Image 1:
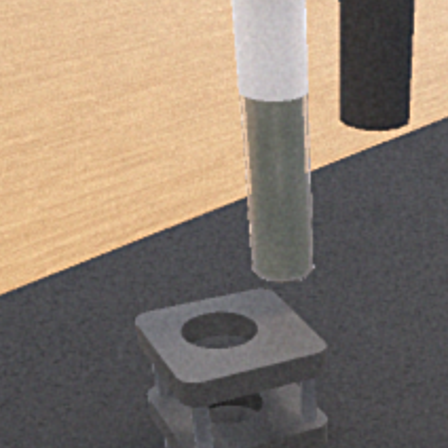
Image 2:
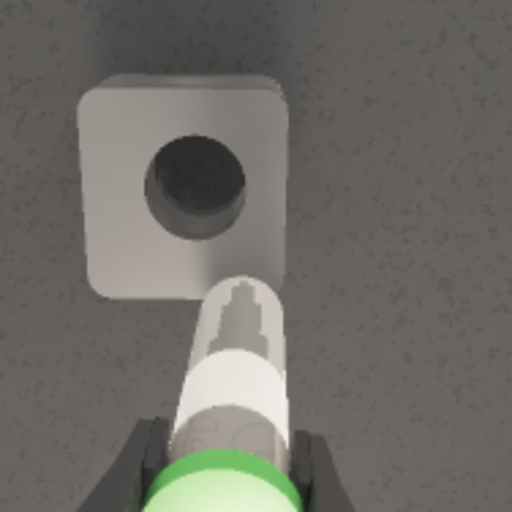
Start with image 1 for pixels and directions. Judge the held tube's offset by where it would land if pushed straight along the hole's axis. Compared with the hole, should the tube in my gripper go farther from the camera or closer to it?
It should go closer to the camera.
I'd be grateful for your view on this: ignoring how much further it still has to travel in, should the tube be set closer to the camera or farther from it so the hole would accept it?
closer
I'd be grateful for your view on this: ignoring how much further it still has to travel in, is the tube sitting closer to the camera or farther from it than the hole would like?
farther
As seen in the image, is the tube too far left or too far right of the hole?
Too far right
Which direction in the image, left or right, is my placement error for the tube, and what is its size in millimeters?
Right, 20.3 mm
